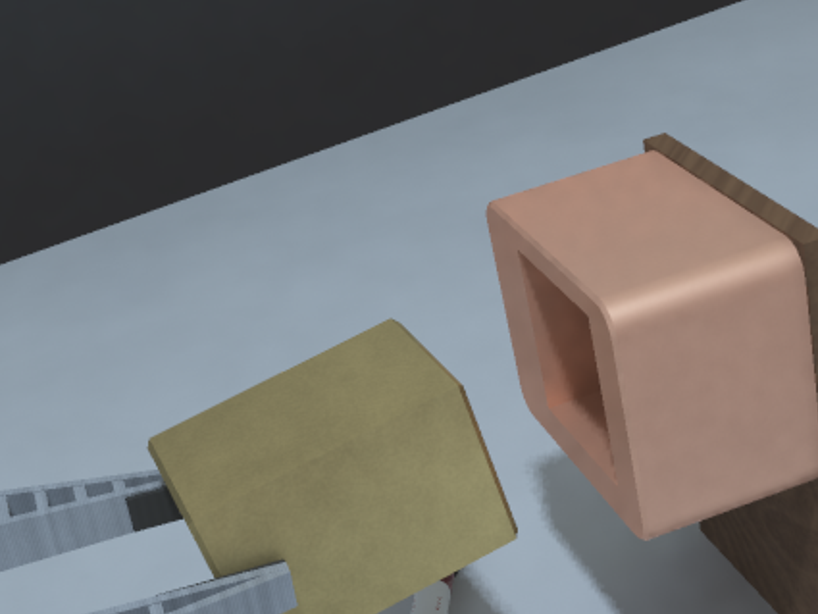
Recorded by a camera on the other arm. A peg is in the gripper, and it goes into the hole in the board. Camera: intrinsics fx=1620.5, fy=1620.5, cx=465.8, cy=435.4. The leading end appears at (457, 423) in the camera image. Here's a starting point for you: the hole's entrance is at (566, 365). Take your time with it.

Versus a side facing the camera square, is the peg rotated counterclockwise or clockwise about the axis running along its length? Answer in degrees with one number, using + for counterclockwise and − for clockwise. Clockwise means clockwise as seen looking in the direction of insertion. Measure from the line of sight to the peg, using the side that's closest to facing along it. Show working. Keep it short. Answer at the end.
Across its leading end, its midline runs from (430, 352) to (483, 491)
Square to the camera, that would run from (418, 346) to (497, 500)
So it's rolled about 31° clockwise
Answer: -31
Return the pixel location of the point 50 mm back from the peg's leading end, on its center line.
(232, 540)
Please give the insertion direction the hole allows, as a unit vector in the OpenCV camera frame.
[0.93, -0.32, 0.19]
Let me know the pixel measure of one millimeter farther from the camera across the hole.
1.3
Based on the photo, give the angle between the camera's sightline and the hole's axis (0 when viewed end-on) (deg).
75 degrees
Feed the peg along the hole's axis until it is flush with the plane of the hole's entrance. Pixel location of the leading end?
(569, 385)
